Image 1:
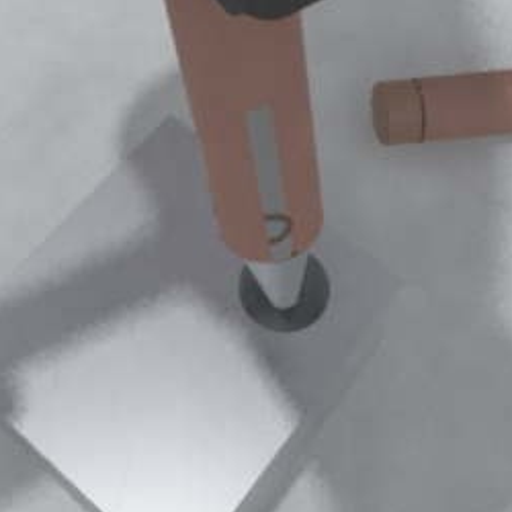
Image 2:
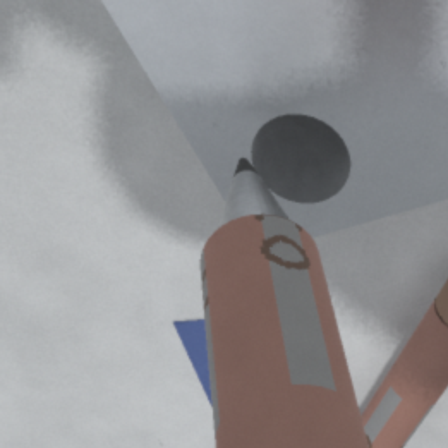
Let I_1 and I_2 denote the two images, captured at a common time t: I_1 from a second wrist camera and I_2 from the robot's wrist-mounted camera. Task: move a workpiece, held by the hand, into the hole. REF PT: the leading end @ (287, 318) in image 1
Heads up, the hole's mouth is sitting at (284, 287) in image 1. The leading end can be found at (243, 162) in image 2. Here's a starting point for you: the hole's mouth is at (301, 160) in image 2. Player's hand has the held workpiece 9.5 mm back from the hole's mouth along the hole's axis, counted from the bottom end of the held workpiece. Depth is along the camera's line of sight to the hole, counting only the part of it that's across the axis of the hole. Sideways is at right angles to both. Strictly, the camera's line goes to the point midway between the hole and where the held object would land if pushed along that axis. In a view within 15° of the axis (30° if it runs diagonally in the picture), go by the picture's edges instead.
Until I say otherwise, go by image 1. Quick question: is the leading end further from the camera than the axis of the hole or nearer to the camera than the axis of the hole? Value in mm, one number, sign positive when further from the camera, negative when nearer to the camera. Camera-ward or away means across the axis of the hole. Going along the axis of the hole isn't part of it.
-9.7
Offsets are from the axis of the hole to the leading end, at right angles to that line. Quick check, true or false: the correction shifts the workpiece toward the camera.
False
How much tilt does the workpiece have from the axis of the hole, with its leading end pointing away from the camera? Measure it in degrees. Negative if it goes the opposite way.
-10.9
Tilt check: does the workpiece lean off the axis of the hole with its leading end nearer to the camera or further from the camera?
Nearer
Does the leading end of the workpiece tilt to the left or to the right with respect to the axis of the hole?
Right
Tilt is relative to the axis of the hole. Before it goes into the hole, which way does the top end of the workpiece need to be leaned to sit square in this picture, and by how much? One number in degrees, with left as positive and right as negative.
-9.5°
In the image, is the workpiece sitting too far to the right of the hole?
Yes
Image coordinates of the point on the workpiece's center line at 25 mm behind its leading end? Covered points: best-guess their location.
(273, 237)
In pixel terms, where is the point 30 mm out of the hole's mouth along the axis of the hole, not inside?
(291, 221)
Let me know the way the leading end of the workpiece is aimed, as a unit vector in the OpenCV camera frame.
[0.13, 0.73, 0.67]
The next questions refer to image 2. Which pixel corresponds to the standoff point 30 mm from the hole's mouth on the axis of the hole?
(279, 259)
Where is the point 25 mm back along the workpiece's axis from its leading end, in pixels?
(258, 245)
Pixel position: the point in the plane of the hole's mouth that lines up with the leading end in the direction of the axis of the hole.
(252, 134)
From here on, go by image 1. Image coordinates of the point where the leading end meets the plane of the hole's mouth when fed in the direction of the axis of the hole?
(285, 335)
